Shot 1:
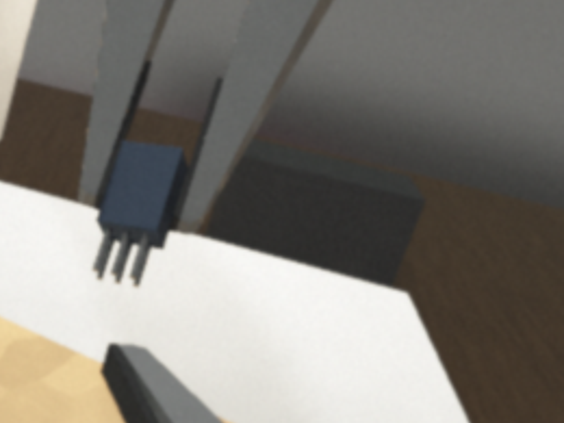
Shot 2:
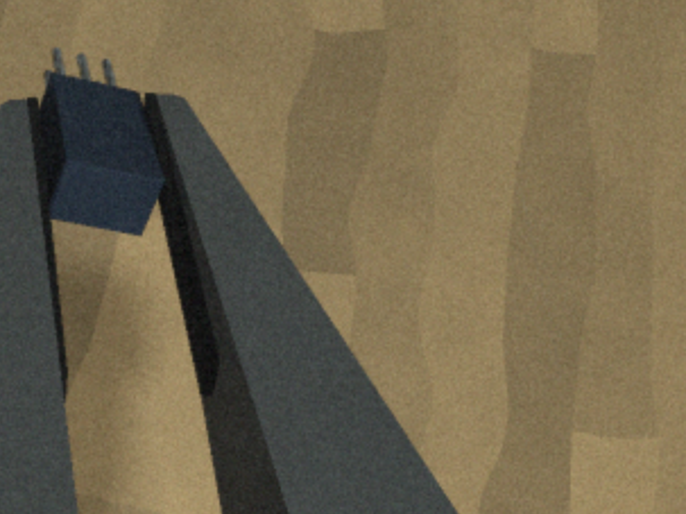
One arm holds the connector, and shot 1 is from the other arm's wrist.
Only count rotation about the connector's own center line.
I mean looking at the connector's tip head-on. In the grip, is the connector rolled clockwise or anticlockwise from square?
Anticlockwise

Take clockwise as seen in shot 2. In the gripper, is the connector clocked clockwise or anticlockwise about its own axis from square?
Clockwise

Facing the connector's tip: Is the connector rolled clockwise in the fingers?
No

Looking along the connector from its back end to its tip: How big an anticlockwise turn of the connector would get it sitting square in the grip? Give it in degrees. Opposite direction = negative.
17
